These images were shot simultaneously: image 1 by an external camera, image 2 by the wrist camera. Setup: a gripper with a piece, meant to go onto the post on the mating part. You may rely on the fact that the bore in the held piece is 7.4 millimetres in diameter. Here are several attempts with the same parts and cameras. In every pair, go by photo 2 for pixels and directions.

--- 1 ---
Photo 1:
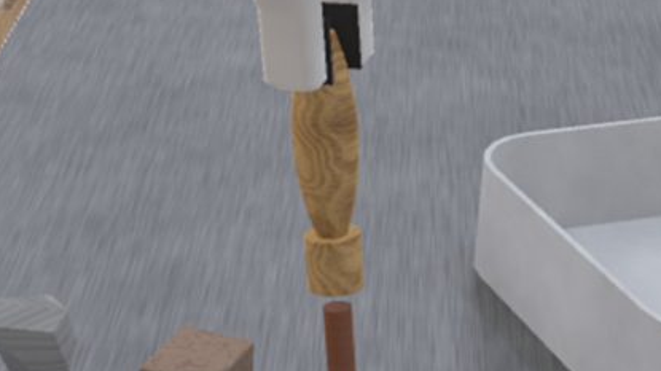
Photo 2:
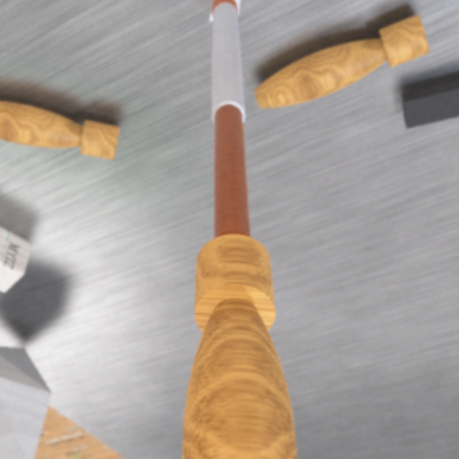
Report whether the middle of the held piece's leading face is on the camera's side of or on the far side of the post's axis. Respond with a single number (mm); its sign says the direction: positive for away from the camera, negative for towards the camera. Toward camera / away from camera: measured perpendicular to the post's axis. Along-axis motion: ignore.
0.0
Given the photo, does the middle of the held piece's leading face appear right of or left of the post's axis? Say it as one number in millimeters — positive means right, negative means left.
0.0
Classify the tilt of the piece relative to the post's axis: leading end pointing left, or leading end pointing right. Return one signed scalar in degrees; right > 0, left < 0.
0
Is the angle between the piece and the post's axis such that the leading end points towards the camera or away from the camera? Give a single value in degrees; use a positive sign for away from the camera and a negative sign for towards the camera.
0
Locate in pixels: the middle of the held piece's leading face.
(233, 262)
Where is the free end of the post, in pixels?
(232, 245)

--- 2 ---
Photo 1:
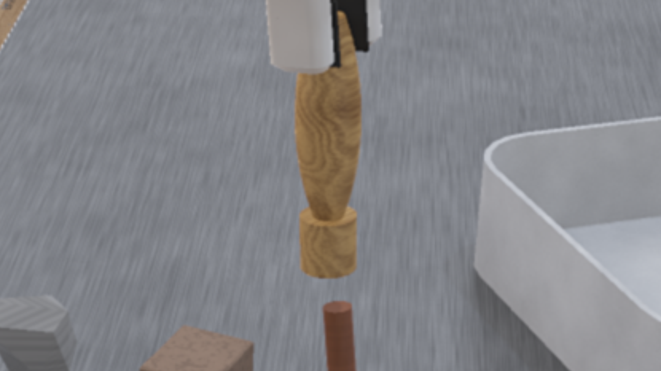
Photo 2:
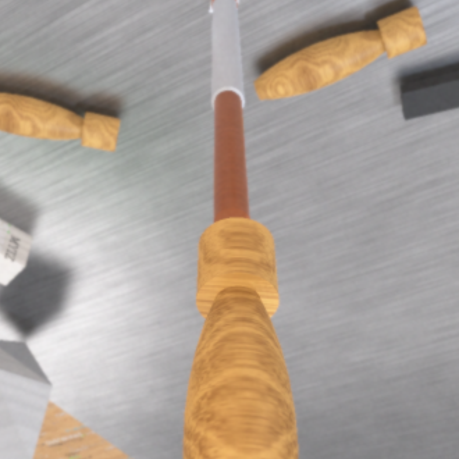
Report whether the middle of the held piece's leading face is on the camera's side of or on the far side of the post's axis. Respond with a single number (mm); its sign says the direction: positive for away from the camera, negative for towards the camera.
-2.1
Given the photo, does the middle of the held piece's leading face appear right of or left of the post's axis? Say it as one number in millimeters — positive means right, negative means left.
0.7
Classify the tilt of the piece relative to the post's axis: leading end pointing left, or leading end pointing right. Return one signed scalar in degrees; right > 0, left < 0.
1
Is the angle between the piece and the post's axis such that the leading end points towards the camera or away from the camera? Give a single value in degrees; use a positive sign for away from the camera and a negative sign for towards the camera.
-5
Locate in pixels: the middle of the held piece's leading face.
(236, 245)
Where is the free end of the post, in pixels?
(231, 223)

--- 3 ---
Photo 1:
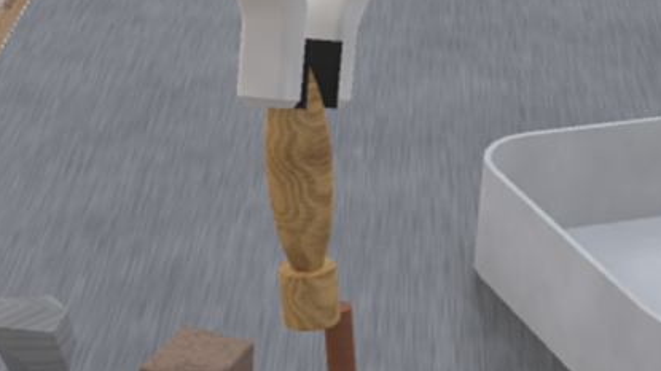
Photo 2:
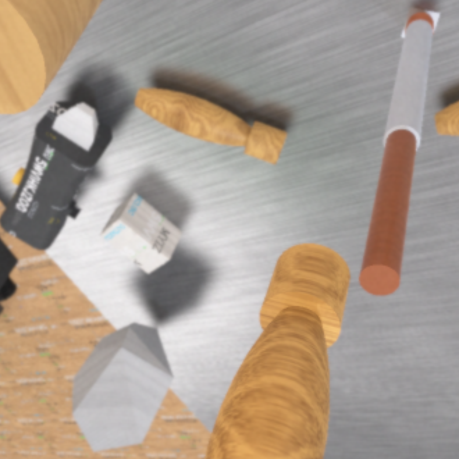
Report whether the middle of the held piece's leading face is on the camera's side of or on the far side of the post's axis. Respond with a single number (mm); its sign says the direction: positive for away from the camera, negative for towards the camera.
0.5
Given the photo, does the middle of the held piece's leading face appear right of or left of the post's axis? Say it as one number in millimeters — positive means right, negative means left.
-11.7
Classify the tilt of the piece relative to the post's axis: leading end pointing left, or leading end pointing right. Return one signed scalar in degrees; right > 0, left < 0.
-1
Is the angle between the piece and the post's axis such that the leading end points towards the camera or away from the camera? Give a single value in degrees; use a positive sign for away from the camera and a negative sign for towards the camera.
1
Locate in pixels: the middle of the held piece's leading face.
(312, 272)
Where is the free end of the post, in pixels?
(379, 280)
